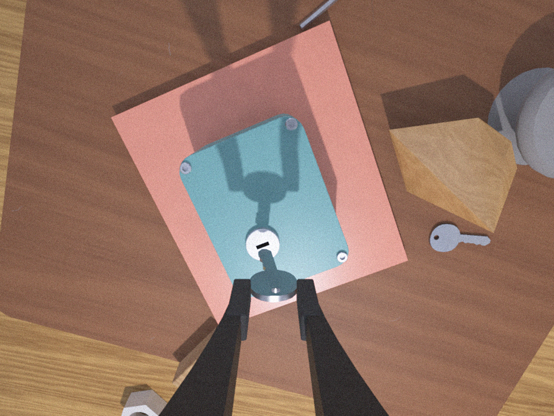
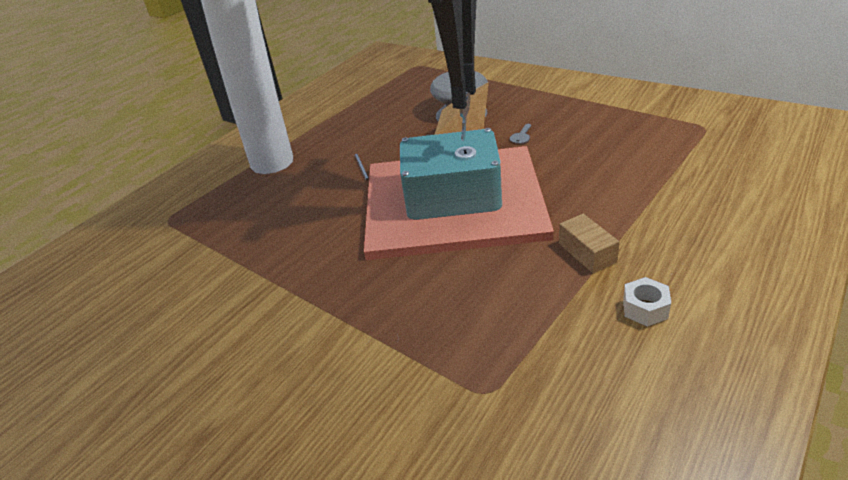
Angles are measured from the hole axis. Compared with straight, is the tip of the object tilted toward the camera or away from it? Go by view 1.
The tip is tilted 4° toward the camera.
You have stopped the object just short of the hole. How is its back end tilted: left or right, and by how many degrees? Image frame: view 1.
Right, 9°
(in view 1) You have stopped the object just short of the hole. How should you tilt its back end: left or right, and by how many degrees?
Left, 9°
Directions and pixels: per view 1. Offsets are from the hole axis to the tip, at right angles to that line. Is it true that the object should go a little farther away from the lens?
Yes
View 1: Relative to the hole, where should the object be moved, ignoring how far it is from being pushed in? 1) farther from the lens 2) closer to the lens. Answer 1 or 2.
1
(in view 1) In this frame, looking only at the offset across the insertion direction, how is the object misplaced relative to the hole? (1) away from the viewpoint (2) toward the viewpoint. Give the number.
2
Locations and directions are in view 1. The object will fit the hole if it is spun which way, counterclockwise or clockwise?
counterclockwise
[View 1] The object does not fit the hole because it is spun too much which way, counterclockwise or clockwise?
clockwise
